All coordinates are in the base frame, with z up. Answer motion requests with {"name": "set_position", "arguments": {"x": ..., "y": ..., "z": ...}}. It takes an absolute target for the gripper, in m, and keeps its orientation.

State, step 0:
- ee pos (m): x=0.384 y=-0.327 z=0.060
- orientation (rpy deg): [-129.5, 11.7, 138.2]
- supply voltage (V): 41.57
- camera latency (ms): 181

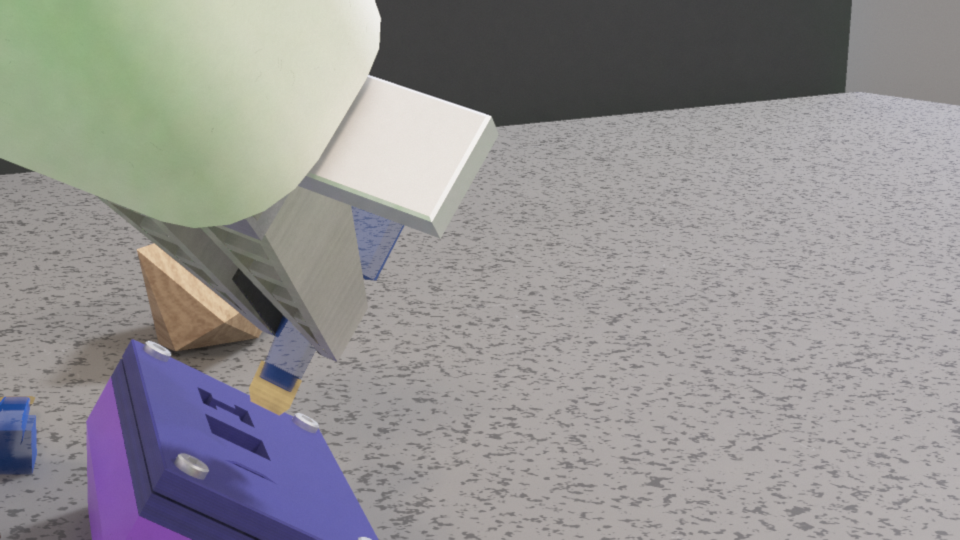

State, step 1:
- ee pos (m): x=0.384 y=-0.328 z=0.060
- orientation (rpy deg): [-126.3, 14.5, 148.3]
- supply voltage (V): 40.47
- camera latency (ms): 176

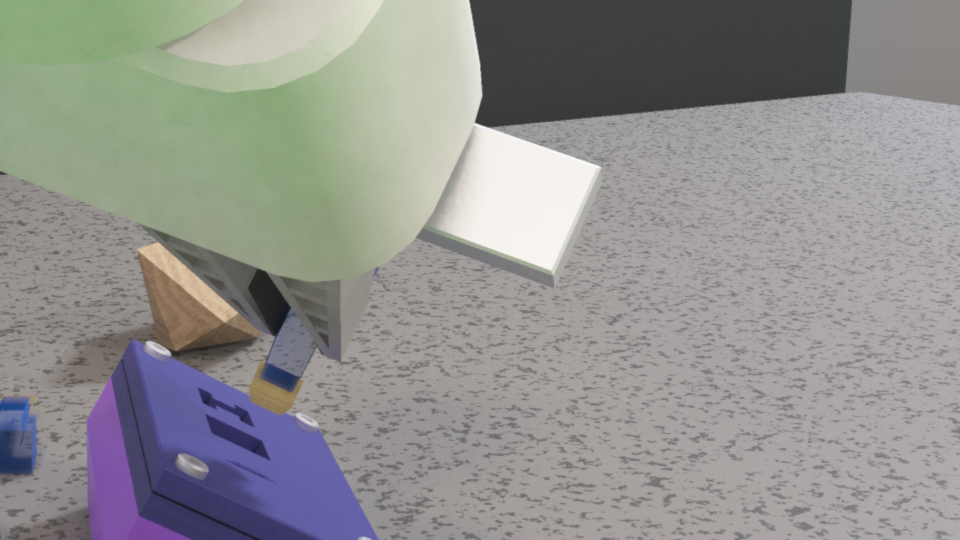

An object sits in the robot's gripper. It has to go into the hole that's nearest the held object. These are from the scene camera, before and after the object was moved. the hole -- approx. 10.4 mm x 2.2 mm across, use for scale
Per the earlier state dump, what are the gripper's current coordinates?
x=0.384 y=-0.328 z=0.060
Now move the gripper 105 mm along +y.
{"name": "set_position", "arguments": {"x": 0.384, "y": -0.223, "z": 0.060}}
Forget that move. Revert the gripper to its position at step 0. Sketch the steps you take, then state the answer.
Now at x=0.384 y=-0.328 z=0.060
Move by x=0.000 y=0.001 z=0.000
x: 0.384 + 0.000 = 0.384
y: -0.328 + 0.001 = -0.327
z: 0.060 + 0.000 = 0.060
Final answer: {"name": "set_position", "arguments": {"x": 0.384, "y": -0.327, "z": 0.060}}
